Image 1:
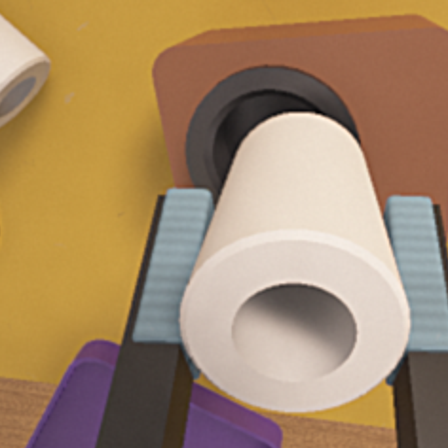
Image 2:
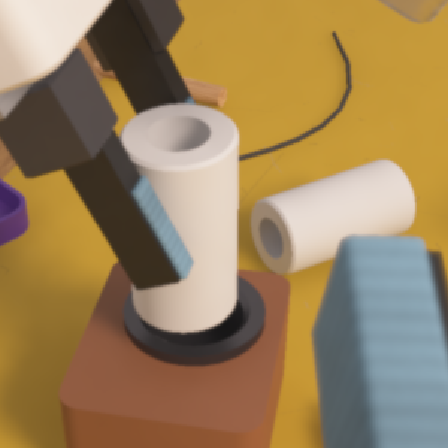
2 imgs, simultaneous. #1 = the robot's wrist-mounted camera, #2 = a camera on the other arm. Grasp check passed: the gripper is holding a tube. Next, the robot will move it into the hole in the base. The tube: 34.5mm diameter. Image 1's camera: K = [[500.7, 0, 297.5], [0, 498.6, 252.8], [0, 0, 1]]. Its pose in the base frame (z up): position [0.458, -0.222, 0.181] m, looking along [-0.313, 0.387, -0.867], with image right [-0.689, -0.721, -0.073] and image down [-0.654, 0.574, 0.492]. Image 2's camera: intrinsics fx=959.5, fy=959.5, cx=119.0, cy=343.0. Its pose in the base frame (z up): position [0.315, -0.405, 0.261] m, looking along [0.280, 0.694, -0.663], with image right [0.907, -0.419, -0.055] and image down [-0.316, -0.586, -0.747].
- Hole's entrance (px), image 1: x=272, y=160
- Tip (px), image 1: x=299, y=179
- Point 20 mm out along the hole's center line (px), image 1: x=262, y=187
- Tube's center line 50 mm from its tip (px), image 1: x=296, y=287
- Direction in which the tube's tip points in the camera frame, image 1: [0.02, -0.50, 0.87]
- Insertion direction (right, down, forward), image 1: [0.07, -0.49, 0.87]
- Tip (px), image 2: x=184, y=296
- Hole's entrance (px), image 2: x=194, y=309
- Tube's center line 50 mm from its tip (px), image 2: x=179, y=171
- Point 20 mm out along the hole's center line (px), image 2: x=193, y=262
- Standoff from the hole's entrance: 12 mm
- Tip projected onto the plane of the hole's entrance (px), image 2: x=185, y=323
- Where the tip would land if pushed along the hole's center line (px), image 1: x=302, y=164
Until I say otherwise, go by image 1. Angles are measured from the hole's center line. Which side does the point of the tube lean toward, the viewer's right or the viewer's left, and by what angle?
The viewer's left, 3.3°
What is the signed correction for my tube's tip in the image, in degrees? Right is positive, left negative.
3.3°
